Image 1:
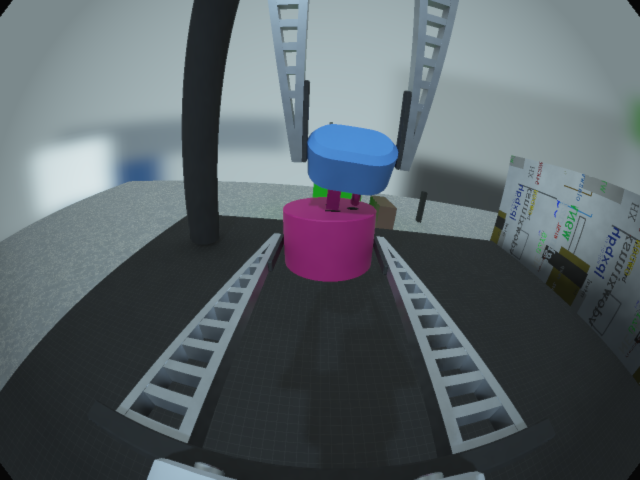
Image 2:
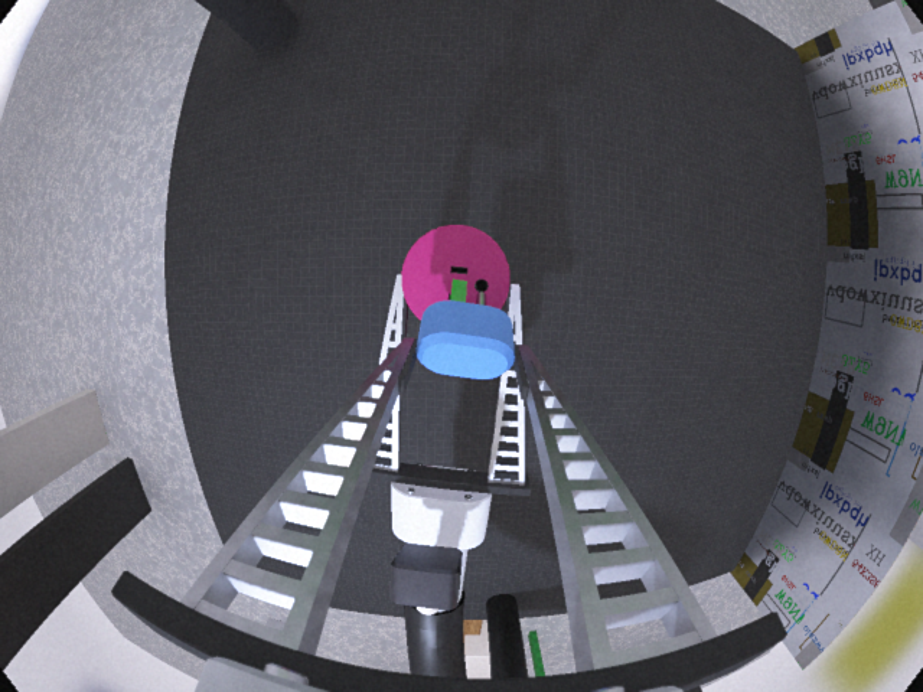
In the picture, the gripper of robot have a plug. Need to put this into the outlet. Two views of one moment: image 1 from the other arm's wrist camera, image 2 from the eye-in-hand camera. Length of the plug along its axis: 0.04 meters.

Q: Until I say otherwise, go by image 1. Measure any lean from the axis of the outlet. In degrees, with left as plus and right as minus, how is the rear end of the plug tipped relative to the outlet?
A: -5°
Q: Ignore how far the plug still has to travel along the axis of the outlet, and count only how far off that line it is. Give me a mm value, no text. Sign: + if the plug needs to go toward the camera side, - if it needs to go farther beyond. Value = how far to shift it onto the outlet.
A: -3.9
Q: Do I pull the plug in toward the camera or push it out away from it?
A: Push it out away from the camera, 3.9 mm.
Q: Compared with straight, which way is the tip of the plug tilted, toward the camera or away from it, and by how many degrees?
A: Away from the camera, 37°
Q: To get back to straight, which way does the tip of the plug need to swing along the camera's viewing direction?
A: Toward the camera
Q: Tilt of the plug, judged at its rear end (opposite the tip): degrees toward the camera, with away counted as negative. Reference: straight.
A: 37°
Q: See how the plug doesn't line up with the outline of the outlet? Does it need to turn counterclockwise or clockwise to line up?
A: counterclockwise
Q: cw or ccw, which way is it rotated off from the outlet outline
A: cw
